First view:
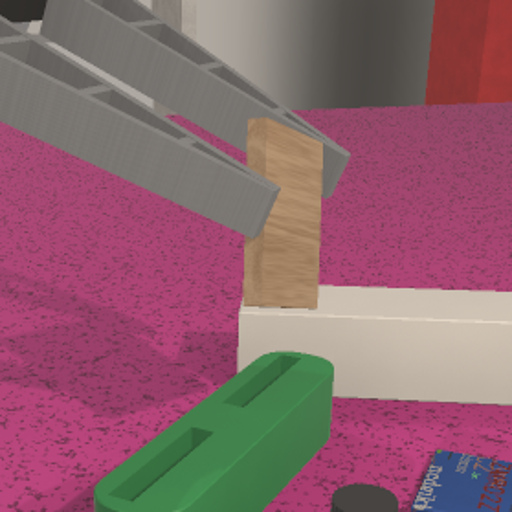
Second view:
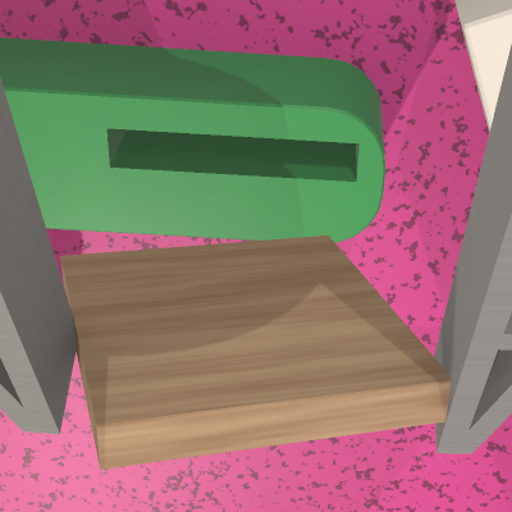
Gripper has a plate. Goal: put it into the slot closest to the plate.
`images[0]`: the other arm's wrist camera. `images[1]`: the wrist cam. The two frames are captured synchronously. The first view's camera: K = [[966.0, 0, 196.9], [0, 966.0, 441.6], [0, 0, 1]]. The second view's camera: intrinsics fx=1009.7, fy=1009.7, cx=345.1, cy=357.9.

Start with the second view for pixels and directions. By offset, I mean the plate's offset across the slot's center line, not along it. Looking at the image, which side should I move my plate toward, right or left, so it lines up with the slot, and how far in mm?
Right, 2 mm

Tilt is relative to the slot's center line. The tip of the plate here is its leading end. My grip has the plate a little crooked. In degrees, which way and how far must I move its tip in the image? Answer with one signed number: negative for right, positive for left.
-16°

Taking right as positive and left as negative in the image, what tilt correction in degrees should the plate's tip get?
16°

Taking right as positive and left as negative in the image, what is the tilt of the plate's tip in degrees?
-16°

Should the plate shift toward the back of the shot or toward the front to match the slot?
Toward the front

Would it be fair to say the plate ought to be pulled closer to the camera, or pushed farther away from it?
pulled

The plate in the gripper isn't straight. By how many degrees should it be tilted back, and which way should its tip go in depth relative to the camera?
12°, tip toward the camera

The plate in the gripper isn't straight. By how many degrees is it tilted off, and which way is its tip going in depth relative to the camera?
12°, tip away from the camera
